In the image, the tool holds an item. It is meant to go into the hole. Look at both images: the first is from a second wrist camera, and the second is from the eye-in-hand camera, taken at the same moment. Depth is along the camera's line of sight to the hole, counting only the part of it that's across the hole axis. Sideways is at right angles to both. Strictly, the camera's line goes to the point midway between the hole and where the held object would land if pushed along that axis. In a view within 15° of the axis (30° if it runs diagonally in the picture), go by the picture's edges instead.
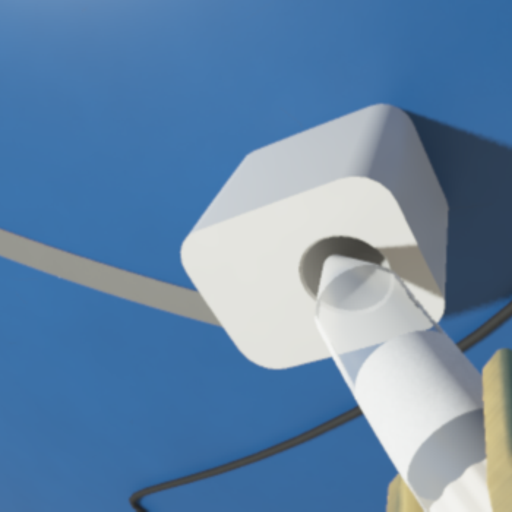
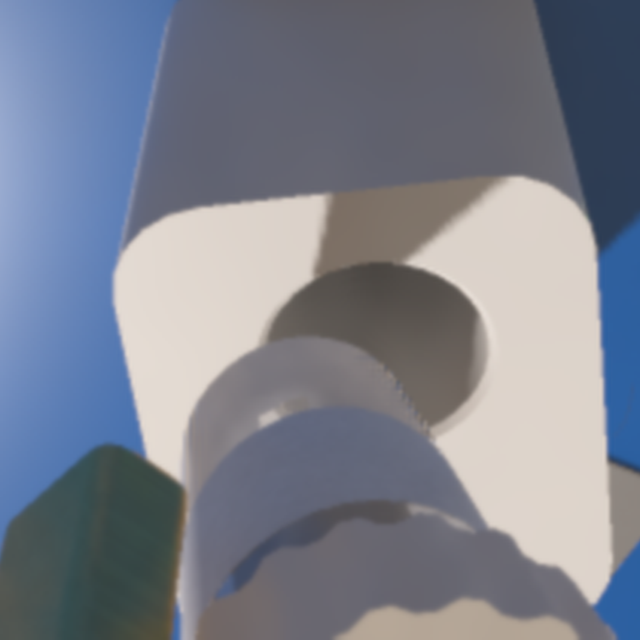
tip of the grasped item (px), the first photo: [334, 264]
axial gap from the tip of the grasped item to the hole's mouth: 8.8 mm
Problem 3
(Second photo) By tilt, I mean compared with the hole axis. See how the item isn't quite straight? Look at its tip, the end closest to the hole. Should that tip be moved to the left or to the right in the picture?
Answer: Right
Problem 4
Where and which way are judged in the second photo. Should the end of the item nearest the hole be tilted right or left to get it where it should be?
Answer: right
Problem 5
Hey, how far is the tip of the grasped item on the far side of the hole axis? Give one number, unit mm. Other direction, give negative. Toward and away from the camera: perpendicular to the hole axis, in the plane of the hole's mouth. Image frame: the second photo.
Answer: -1.9
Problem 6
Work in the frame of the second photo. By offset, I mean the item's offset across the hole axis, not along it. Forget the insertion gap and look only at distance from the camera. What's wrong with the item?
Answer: Too close to the camera.
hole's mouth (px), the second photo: [377, 359]
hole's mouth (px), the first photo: [346, 276]
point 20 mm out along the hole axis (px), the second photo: [383, 499]
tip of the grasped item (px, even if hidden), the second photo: [286, 405]
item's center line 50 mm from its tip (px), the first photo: [421, 395]
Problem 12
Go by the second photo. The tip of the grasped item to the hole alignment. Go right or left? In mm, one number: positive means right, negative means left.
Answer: 9.5
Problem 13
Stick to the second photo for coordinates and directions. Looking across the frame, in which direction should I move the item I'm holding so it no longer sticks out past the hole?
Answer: To the right.
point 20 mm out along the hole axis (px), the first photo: [333, 324]
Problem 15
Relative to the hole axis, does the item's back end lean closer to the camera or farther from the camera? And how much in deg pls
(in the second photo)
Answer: closer, 28°
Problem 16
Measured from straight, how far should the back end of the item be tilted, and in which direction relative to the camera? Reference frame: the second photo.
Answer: 28°, away from the camera
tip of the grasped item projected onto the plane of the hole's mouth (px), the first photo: [340, 245]
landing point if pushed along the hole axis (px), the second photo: [288, 347]
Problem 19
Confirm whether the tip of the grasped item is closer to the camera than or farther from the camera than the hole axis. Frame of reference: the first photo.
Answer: closer
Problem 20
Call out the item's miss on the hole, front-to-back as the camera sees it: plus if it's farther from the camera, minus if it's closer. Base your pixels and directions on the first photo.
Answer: -9.0 mm
